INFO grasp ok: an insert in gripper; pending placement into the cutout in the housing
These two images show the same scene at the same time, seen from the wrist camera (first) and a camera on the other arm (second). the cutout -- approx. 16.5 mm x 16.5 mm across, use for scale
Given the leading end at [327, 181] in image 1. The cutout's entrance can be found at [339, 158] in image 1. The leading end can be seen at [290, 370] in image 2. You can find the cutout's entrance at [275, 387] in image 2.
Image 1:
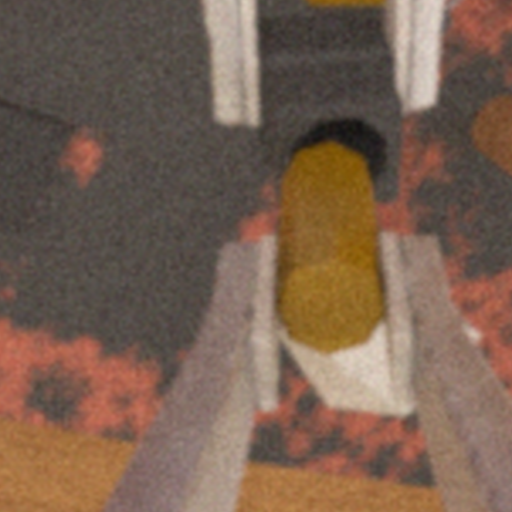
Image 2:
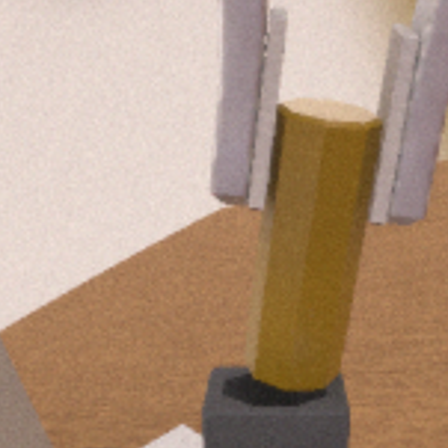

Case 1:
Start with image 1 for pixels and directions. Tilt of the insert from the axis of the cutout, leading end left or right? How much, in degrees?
4° right
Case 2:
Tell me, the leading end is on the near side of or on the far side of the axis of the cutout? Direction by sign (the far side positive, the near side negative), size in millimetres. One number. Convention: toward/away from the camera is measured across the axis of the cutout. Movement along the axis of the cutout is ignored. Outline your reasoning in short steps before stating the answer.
Image 1: leading end at [327, 181], cutout at [339, 158]
Image 2: leading end at [290, 370], cutout at [275, 387]
Let g be the gap along the axis, d the offset away from image 1's camera, and s the offset to the right in image 1
s ≈ -3.1 mm
In image 1 it looks 3.4 mm out along the axis: 0.58 g + 0.81 d + 0.01 s = 3.4
In image 2 it looks 2.8 mm out along the axis: 0.94 g + 0.32 d - 0.07 s = 2.8
Solving: g = 1.7 mm, d = 3.0 mm
Answer: 3.0
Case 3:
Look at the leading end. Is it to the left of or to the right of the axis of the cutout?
Left
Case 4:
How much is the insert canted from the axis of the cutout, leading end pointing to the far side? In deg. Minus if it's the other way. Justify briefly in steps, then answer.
If it were straight, the insert would be seen about 37° from end-on
It's seen about 24° from end-on
Its back end leans 37 - 24 = 13° to the near side, so its leading end points to the far side
Answer: 13
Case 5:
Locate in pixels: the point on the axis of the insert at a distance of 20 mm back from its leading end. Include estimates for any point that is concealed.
[328, 233]
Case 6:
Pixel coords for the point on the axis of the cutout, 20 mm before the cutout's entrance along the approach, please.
[358, 229]
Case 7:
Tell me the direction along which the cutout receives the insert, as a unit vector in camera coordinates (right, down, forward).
[-0.15, -0.63, 0.76]
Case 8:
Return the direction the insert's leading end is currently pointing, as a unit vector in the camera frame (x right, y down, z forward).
[-0.03, -0.46, 0.89]
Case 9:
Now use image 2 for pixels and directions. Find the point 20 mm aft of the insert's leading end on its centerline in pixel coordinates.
[307, 256]
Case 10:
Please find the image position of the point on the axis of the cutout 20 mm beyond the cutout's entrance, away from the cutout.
[275, 263]
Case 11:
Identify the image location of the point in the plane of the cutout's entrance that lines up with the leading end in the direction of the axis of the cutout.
[290, 380]
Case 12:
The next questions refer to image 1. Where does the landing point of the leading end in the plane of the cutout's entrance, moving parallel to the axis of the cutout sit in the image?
[325, 175]
